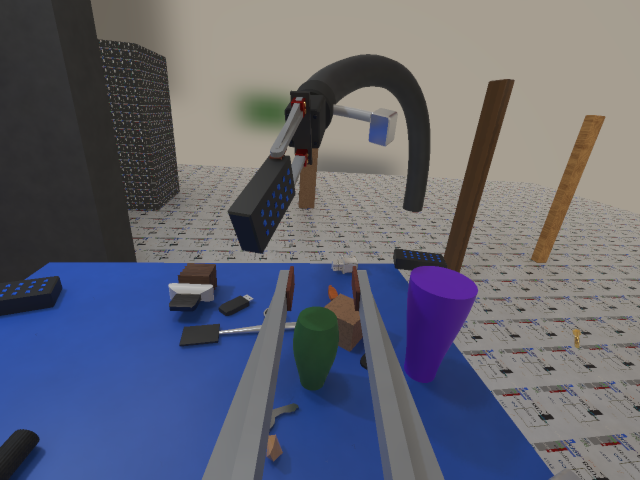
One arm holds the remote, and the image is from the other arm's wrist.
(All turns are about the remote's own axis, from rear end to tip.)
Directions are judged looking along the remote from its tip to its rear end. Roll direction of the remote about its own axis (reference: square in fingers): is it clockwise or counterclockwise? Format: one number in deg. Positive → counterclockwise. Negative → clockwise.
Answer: 1

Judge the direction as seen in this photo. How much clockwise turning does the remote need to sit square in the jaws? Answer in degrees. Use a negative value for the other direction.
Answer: 1

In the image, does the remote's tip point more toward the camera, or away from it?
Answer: Toward
